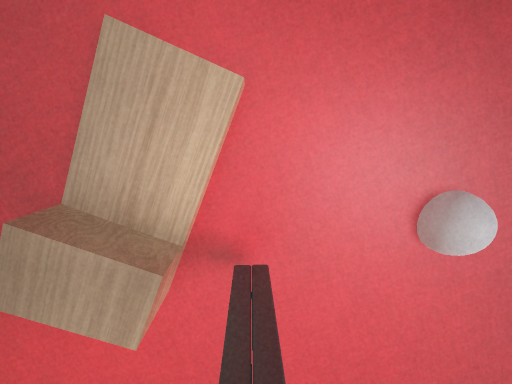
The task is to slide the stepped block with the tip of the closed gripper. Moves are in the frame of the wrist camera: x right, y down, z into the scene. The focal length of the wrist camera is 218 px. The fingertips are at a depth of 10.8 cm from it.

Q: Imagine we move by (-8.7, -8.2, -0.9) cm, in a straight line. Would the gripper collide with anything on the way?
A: Yes.
